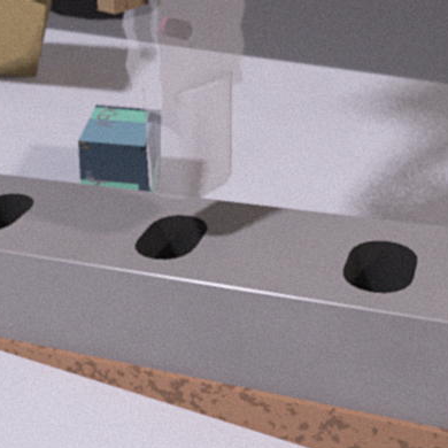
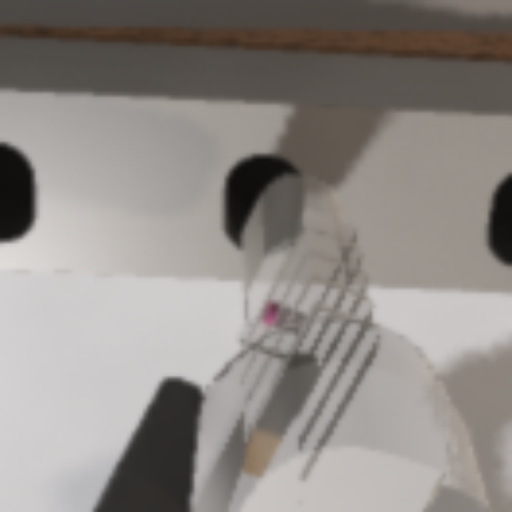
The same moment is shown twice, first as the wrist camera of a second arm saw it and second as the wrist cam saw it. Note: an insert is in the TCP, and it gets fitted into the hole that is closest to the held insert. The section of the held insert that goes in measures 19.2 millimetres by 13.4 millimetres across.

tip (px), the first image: [191, 181]
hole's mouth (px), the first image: [171, 236]
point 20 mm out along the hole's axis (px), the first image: [163, 153]
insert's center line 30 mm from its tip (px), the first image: [186, 40]
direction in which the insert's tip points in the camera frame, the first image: [0.02, 0.82, 0.57]
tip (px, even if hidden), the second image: [290, 224]
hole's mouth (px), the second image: [263, 205]
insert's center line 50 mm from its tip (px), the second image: [308, 396]
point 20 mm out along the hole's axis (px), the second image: [261, 260]
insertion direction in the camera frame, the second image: [0.00, -0.47, 0.88]
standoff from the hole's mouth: 12.5 mm
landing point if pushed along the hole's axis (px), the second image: [290, 191]
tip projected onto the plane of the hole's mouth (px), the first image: [195, 232]

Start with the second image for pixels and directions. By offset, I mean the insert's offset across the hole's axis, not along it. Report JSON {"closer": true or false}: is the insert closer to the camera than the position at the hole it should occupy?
{"closer": true}

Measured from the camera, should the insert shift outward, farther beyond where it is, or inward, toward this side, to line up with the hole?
Outward

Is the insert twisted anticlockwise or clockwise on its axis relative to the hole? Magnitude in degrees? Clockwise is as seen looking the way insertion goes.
clockwise, 21 degrees

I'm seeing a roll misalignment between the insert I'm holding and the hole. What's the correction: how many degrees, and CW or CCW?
21° CCW

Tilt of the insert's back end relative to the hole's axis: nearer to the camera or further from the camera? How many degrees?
0 degrees

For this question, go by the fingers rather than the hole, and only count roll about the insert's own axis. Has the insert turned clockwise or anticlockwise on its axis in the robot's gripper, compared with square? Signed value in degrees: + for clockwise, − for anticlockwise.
-2

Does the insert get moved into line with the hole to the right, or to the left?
left

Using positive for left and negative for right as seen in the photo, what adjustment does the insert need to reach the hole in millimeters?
+4.6 mm

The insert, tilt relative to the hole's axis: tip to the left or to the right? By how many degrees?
left, 3 degrees

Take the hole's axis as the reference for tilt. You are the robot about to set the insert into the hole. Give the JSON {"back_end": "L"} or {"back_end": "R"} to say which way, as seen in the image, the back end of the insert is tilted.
{"back_end": "R"}
